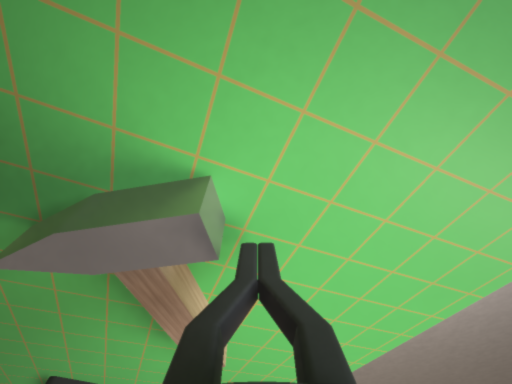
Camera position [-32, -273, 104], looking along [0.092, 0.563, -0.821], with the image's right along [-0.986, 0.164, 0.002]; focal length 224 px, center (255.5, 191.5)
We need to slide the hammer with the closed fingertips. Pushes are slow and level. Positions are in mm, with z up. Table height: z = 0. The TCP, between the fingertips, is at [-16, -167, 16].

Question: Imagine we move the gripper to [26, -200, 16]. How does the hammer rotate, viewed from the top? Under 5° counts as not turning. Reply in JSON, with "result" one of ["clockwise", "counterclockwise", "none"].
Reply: {"result": "counterclockwise"}

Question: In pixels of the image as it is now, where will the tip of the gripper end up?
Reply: [169, 223]
